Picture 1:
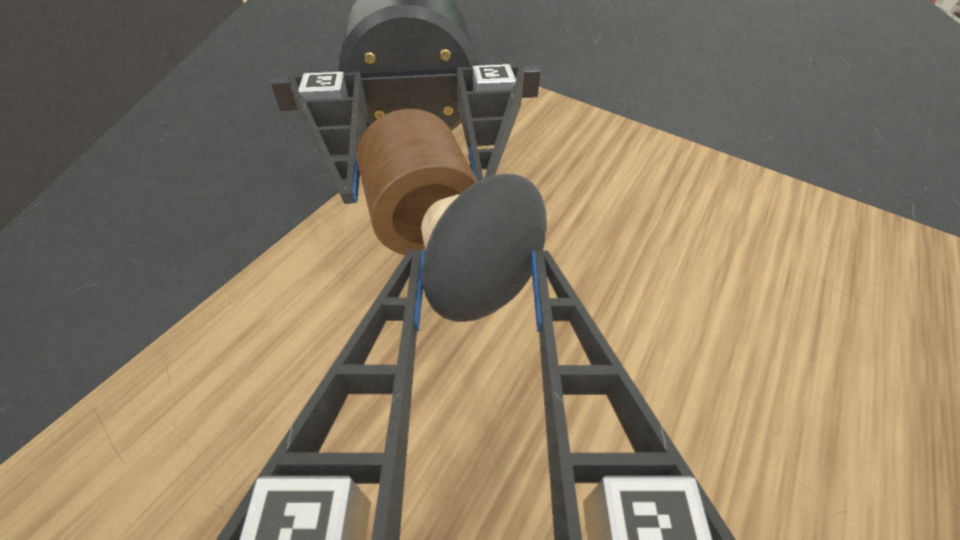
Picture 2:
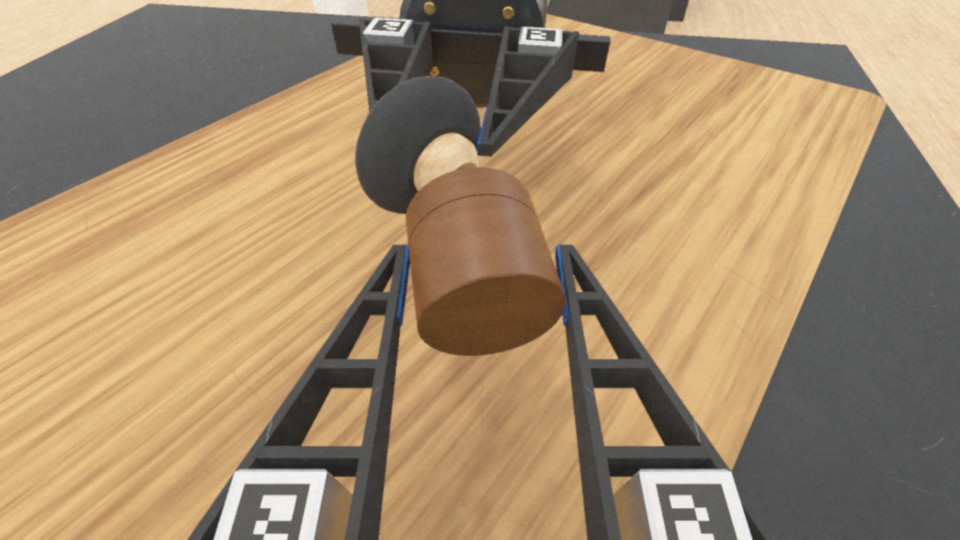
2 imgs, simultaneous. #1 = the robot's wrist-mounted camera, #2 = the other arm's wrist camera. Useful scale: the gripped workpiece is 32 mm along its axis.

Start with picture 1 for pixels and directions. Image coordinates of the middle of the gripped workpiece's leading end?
(437, 218)

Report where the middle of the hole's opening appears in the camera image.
(430, 215)

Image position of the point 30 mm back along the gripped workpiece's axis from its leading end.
(512, 266)

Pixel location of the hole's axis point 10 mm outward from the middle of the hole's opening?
(437, 235)

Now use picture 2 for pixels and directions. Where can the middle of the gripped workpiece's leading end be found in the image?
(462, 181)

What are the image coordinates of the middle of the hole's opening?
(469, 216)

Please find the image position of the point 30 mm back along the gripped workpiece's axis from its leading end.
(405, 136)

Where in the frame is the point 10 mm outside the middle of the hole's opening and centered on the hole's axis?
(464, 193)

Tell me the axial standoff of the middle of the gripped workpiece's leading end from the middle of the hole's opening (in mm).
9 mm

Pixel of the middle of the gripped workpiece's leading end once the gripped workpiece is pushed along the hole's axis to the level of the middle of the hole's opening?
(467, 202)

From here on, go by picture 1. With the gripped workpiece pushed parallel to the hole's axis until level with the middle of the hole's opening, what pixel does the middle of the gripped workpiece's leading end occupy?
(430, 201)

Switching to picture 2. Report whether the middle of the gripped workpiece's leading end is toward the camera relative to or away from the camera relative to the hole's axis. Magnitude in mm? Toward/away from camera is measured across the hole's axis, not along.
Toward, 6 mm

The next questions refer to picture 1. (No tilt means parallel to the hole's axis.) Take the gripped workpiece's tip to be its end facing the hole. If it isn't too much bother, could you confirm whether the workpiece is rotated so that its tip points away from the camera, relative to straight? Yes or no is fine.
No

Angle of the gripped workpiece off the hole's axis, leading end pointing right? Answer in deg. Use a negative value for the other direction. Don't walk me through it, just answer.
-30
